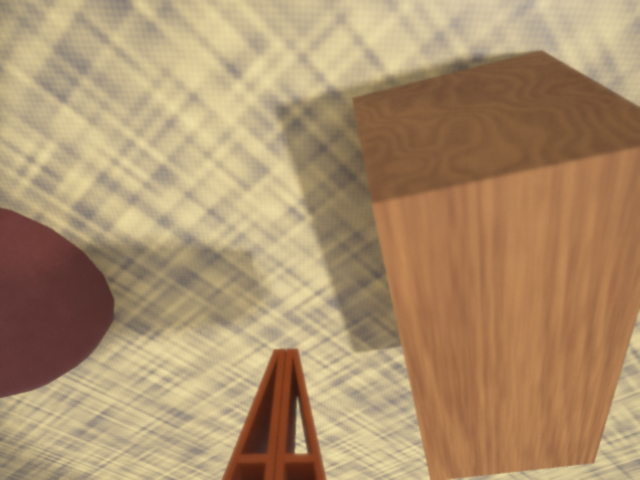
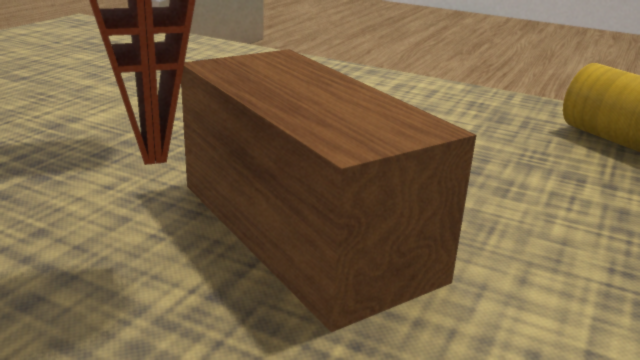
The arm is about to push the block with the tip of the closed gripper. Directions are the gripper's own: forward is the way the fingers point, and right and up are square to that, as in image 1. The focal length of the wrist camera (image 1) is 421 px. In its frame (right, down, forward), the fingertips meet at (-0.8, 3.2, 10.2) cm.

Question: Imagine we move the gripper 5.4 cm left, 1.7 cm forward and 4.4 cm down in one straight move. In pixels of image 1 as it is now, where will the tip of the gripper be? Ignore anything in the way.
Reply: (140, 410)

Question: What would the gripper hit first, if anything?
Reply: Nothing

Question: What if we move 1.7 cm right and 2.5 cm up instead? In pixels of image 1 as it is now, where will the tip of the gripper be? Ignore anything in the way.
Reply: (361, 295)
